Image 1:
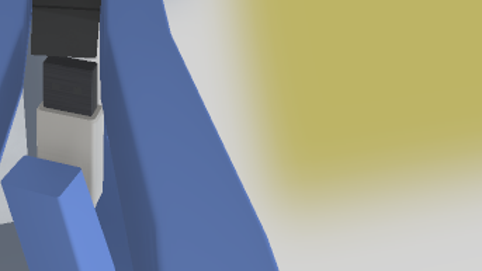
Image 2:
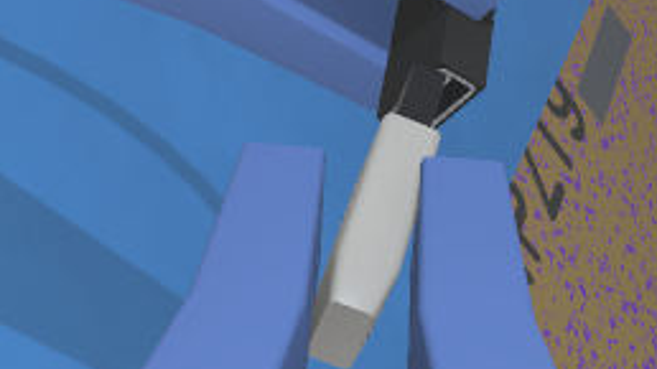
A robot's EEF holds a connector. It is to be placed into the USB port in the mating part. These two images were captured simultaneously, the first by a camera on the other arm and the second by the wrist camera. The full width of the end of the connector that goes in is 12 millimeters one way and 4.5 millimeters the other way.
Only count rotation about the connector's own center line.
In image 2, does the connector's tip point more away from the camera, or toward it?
away

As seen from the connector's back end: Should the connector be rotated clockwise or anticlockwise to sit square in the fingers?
anticlockwise
